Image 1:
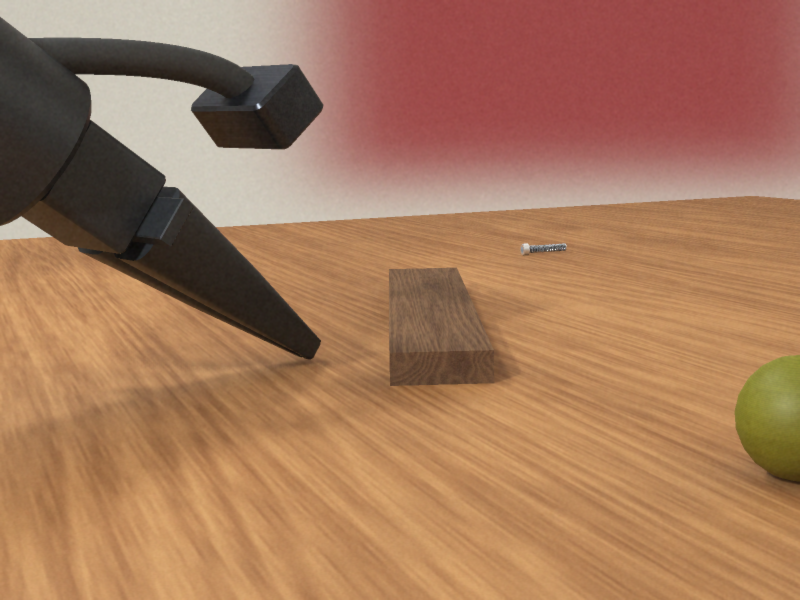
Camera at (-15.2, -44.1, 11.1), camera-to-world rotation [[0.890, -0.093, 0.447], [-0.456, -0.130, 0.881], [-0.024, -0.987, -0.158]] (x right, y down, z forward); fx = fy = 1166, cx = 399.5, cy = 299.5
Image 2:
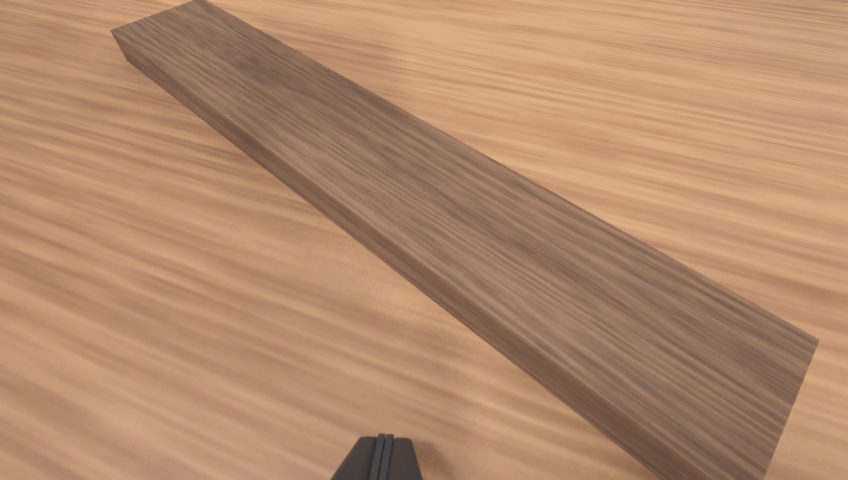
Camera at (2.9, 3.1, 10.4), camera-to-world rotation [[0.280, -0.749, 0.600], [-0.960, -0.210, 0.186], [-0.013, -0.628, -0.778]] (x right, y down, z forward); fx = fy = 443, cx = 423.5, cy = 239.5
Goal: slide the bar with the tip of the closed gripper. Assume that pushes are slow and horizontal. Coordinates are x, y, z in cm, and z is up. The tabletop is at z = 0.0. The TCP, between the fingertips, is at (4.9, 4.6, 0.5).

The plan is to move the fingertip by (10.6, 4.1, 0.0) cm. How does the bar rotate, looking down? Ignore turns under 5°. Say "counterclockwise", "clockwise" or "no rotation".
counterclockwise
